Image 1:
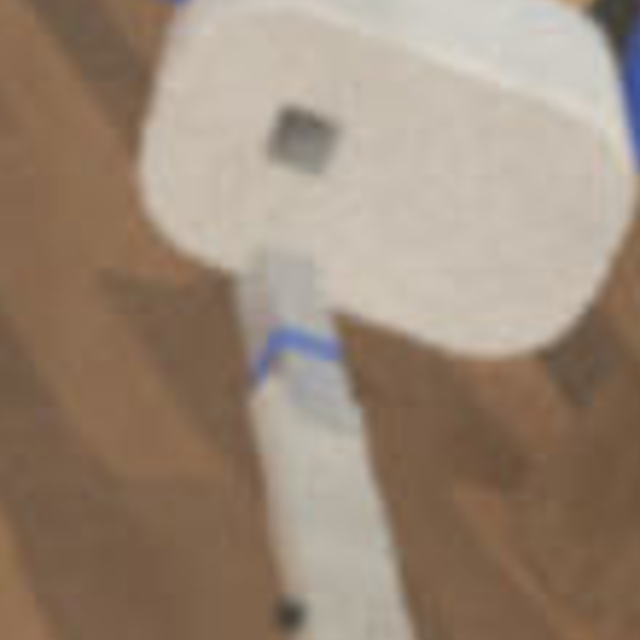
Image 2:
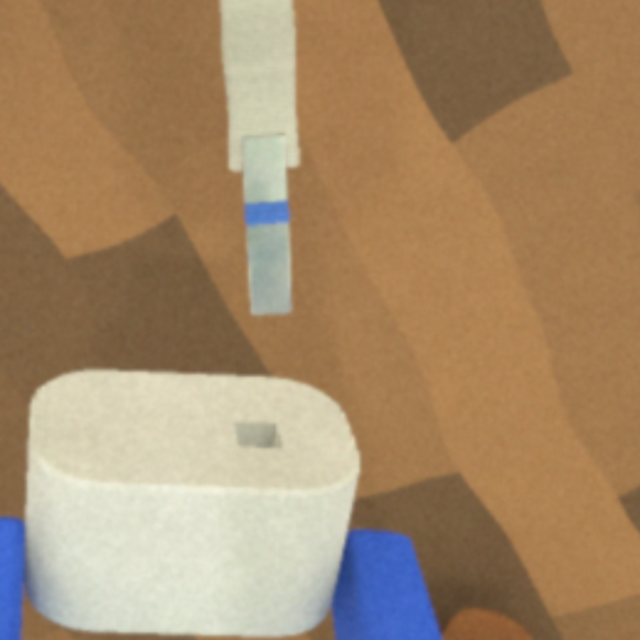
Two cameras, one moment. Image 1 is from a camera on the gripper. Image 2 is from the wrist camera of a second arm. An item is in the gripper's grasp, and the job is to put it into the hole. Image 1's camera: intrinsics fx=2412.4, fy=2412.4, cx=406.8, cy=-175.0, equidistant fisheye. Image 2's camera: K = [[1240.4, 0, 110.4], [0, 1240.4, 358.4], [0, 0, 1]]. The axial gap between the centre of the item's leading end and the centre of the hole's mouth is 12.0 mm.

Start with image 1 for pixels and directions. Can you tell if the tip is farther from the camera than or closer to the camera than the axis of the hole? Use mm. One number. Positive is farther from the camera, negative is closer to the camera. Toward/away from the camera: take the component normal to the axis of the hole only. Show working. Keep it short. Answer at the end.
Image 1: tip at [276, 273], hole at [302, 141]
Image 2: tip at [270, 304], hole at [258, 434]
Let g be the gap along the axis, d the offset away from image 1's camera, and s the offset to the right in image 1
s ≈ -0.8 mm
In image 1 it looks 7.7 mm out along the axis: 0.43 g + 0.9 d + 0.01 s = 7.7
In image 2 it looks 11.6 mm out along the axis: 0.83 g + 0.49 d - 0.26 s = 11.6
Solving: g = 12.1 mm, d = 2.8 mm
Answer: 2.8
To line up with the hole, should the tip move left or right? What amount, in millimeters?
0.8 mm right
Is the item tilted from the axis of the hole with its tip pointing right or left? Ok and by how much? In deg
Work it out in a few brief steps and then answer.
Tip at [276, 273]
30 mm back along its center line: [348, 612]
If it were straight, that would be at [245, 581]
The difference has a component of 105.6 px right
At about 21.56 px/mm, that's 105.6 / 21.56 = 4.9 mm
Its back end leans asin(4.9 / 30) = 9° that way, so its tip points left
Answer: 9° left
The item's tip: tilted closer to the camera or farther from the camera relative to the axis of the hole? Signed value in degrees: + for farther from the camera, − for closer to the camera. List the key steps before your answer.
If it were straight, the item would be seen about 29° from end-on
It's seen about 33° from end-on
Its back end leans 33 - 29 = 4° farther from the camera, so its tip points closer to the camera
Answer: -4
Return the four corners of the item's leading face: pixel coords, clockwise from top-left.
[261, 238], [318, 259], [290, 308], [234, 288]
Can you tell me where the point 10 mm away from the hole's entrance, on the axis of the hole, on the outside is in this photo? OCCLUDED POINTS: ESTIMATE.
[296, 216]
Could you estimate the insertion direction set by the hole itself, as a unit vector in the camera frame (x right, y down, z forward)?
[0.00, -0.31, 0.95]
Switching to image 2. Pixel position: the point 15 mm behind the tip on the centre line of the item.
[263, 145]
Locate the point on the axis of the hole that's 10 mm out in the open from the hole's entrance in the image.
[272, 340]
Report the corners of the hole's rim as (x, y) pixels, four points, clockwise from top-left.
[233, 421], [276, 423], [283, 448], [238, 446]
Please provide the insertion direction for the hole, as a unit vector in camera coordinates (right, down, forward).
[-0.06, 0.86, 0.51]
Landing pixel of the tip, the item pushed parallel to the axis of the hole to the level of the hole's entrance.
[254, 417]
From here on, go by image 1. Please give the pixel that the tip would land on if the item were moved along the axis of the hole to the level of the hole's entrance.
[285, 180]
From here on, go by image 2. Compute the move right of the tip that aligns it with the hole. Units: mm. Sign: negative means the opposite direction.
0.6
